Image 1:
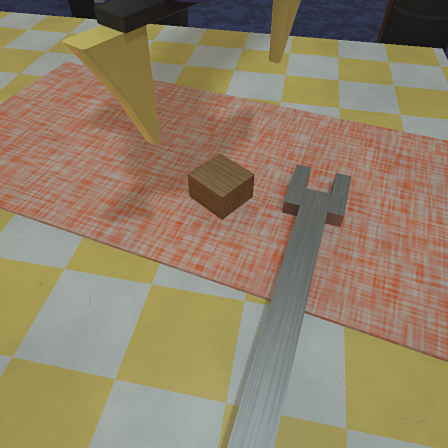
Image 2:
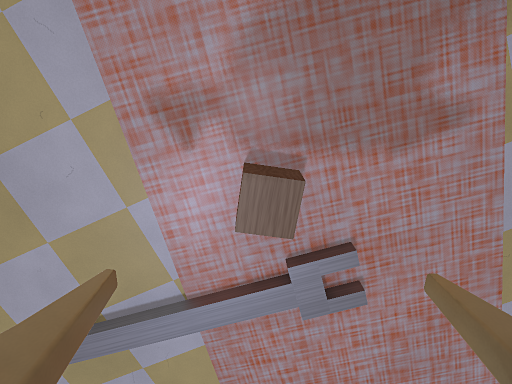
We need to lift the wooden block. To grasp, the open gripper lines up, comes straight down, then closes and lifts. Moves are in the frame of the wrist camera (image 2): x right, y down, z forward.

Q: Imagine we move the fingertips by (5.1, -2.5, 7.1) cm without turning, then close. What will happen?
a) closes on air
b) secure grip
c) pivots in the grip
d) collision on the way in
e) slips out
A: d
